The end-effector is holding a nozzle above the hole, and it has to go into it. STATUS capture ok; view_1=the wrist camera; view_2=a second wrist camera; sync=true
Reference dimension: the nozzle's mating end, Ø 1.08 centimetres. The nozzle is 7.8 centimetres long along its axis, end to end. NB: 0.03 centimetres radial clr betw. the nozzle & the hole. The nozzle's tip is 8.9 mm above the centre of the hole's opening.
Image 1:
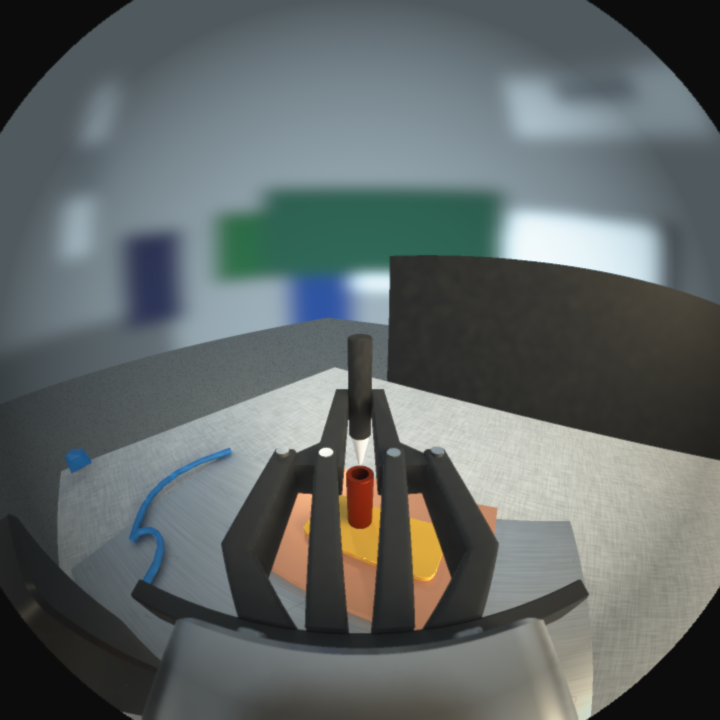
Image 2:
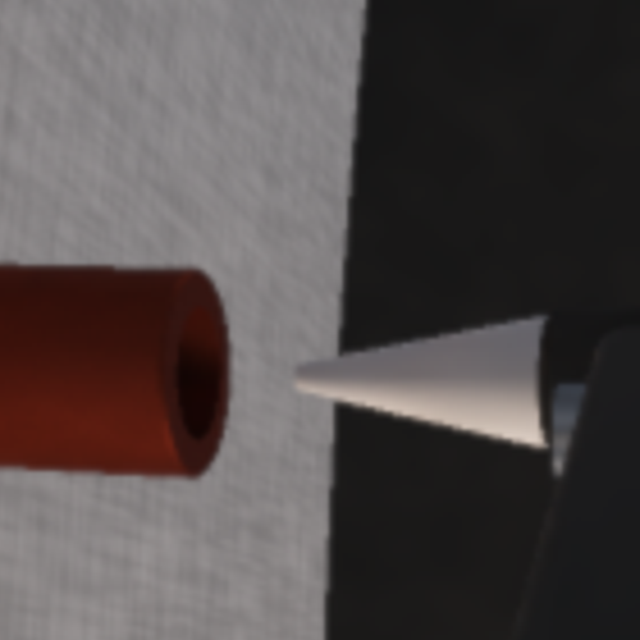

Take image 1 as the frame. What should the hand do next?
It's lined up and straight, so guide it straight in.
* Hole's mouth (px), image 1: (359, 473)
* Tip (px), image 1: (360, 463)
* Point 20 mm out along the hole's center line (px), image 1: (359, 449)
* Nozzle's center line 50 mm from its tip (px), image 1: (359, 389)
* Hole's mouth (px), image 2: (199, 373)
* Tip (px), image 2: (298, 376)
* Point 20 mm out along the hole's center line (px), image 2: (427, 379)
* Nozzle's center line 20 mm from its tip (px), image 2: (533, 381)
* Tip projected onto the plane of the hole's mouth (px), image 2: (199, 373)
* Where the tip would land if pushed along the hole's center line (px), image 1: (360, 473)
